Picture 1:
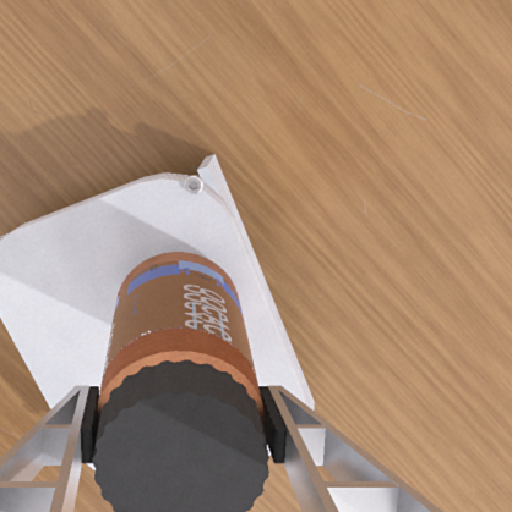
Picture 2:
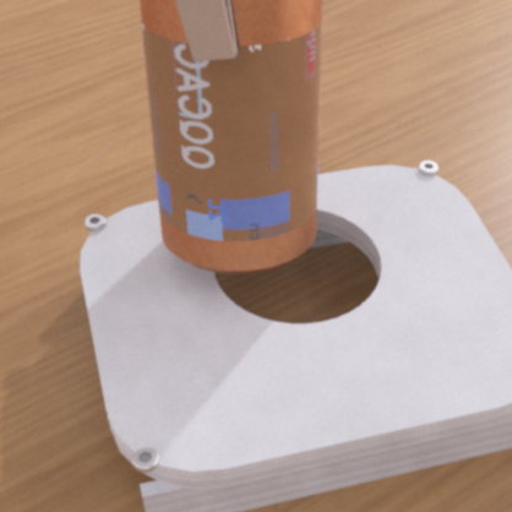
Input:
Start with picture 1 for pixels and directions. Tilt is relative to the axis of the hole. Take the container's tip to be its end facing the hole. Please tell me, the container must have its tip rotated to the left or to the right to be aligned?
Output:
To the right.
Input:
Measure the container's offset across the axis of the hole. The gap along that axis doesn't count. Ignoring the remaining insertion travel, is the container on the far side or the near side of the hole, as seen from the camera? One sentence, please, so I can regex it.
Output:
It is on the near side.
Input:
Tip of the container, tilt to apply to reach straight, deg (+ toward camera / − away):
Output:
6.2°
